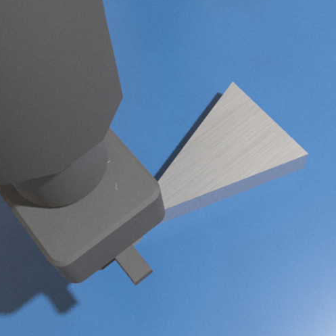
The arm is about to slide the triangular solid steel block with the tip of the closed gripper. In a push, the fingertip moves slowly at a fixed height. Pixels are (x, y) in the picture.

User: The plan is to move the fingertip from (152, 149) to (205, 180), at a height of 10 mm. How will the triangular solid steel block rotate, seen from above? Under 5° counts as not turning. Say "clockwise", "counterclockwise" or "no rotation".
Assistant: counterclockwise

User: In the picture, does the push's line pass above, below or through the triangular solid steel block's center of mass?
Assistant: Below it

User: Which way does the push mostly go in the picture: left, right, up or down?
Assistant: right
